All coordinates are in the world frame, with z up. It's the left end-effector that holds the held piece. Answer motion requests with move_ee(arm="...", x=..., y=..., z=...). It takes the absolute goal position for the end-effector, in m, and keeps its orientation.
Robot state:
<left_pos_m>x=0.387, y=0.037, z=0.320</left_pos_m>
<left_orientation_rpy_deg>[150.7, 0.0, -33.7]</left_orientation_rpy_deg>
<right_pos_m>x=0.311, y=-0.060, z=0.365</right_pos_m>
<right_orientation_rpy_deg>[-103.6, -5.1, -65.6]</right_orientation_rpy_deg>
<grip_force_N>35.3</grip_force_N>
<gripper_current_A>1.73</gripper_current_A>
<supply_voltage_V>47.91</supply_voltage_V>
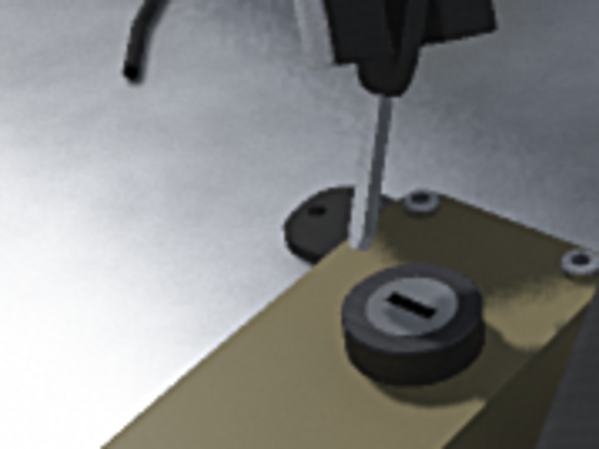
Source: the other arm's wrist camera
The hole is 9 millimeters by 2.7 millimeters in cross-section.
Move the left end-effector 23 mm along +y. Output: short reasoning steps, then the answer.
Now at x=0.387, y=0.037, z=0.320
Move by x=0.000, y=0.023, z=0.000
x: 0.387 + 0.000 = 0.387
y: 0.037 + 0.023 = 0.060
z: 0.320 + 0.000 = 0.320
=> move_ee(arm="left", x=0.387, y=0.060, z=0.320)
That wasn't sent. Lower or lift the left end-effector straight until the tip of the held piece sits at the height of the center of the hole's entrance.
move_ee(arm="left", x=0.387, y=0.037, z=0.312)
